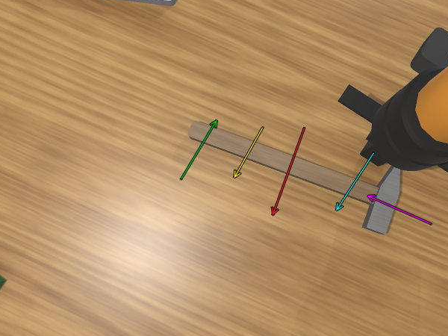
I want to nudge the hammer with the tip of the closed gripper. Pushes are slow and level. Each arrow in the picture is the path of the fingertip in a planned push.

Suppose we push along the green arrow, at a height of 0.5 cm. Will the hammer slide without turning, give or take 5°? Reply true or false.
false
